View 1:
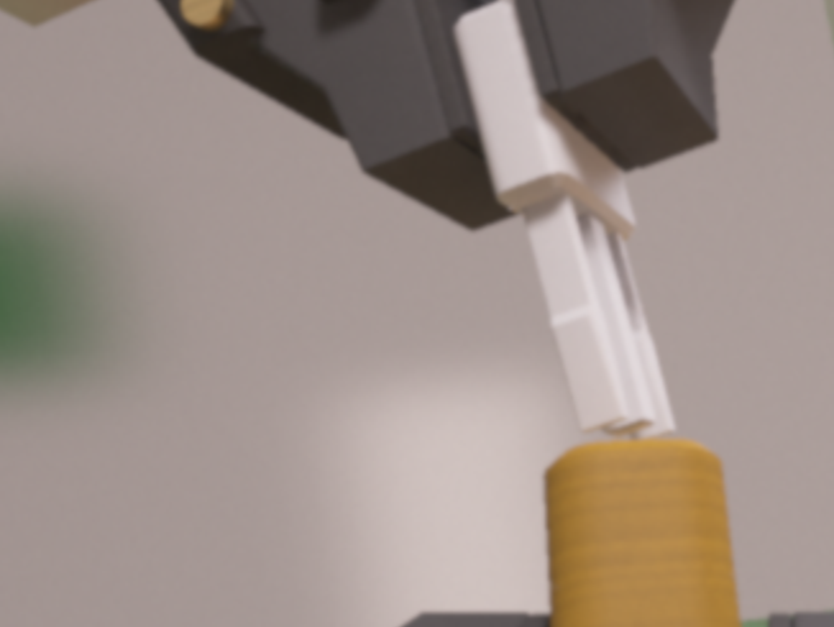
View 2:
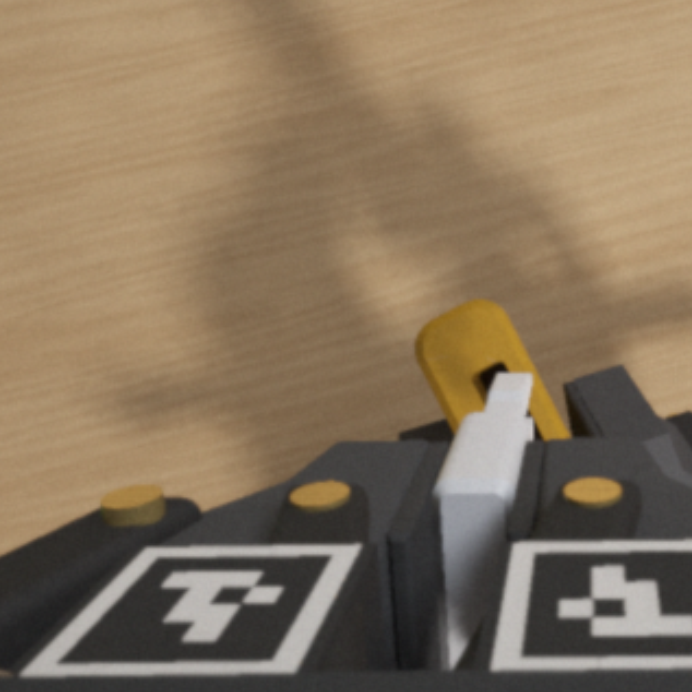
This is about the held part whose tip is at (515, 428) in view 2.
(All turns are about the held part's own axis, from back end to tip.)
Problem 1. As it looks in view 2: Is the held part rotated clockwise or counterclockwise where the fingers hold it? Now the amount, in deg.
0°
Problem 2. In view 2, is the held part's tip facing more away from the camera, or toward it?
Away
